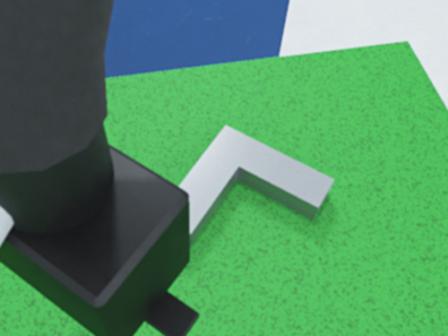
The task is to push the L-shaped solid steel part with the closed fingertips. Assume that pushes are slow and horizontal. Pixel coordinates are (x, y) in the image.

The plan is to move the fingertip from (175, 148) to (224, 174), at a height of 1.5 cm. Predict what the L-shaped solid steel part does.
It slides along with almost no turn.
